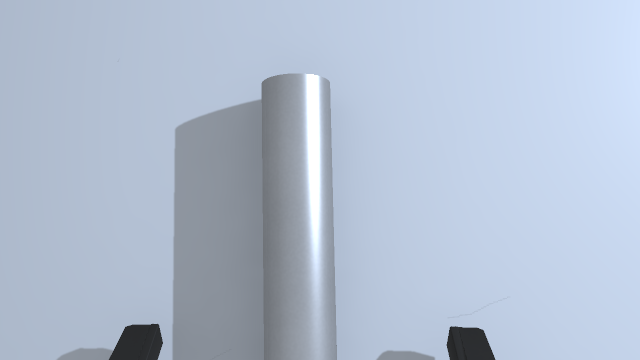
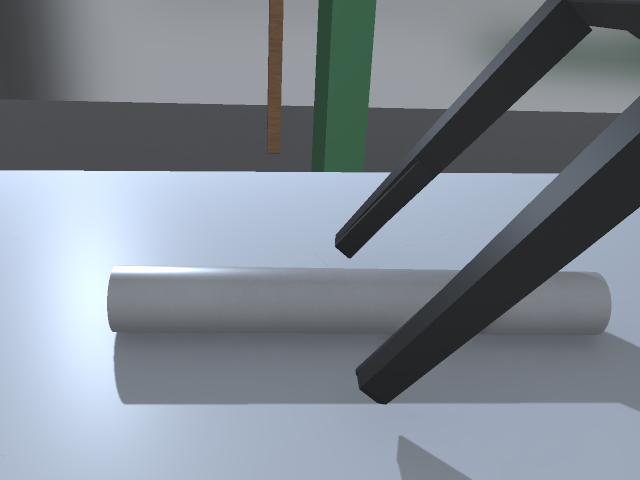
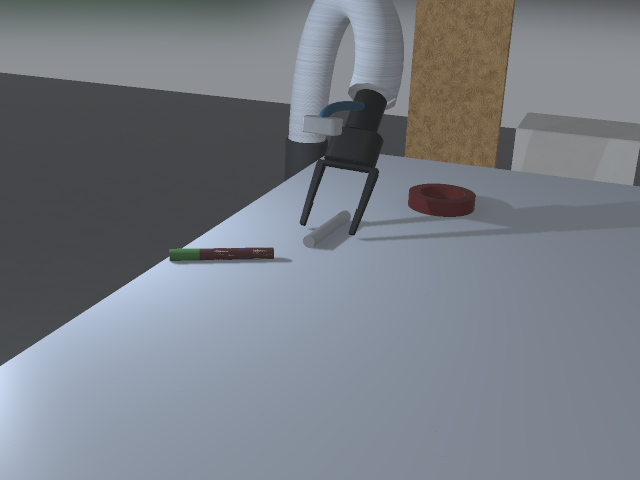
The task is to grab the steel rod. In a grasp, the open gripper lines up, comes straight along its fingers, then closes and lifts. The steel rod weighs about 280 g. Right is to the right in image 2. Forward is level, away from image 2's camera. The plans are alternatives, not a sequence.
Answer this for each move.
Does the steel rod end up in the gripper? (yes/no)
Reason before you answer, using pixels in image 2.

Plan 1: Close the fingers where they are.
Open fingertips: [342, 253] and [365, 378]
Their height above the table: 0.8 cm
Way in: clear.
The fingers overlap it by 1.7 cm from their tips.
Width at the pads: 1.7 cm
Once gripped, the pads press on it head-on.
Weight: about 280 g
Center of mass: [362, 300]
The pads can hold that.
Answer: yes

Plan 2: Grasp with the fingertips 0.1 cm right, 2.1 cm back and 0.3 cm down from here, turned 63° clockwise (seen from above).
Open fingertips: [221, 392] and [465, 324]
Their height above the table: 0.4 cm
Way in: a finger hits the steel rod at [503, 293].
Answer: no
